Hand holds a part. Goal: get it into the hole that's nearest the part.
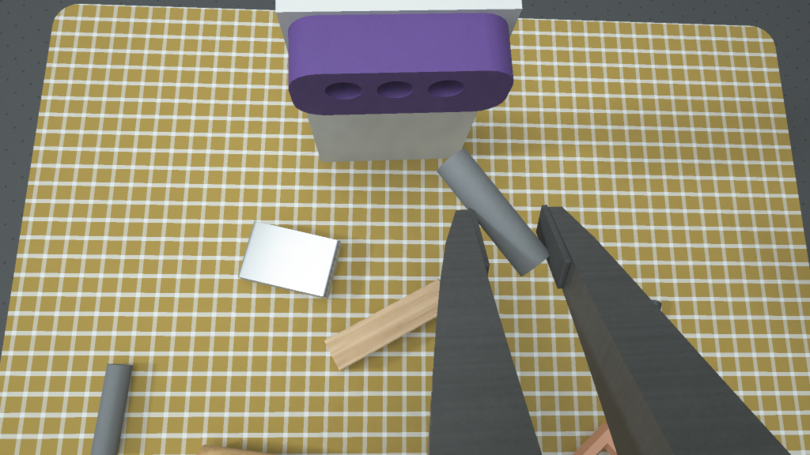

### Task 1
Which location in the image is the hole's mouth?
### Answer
[446, 88]
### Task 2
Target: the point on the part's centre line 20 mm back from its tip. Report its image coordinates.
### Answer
[493, 212]
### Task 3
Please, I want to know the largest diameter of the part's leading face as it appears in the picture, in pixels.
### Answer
36
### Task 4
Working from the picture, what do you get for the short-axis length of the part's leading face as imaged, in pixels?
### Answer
6
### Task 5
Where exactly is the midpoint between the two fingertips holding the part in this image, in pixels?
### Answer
[505, 219]
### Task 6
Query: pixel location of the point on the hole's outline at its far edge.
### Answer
[446, 96]
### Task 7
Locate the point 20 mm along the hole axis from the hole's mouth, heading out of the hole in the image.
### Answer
[450, 150]
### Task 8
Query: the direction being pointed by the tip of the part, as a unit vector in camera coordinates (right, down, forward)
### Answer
[-0.61, -0.78, 0.12]
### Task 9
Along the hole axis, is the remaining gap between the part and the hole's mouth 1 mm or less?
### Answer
no
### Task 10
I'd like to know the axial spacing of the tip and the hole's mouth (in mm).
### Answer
23
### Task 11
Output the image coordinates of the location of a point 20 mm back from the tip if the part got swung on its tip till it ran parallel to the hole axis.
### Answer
[455, 225]
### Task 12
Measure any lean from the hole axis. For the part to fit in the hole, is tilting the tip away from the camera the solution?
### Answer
Yes
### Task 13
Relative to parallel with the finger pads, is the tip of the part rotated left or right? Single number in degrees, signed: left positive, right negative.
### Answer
+34.9
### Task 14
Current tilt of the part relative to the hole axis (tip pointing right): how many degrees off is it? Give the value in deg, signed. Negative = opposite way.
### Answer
-34.2
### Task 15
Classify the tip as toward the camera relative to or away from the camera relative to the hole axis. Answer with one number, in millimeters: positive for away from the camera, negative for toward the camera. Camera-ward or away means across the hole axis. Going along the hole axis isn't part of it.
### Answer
0
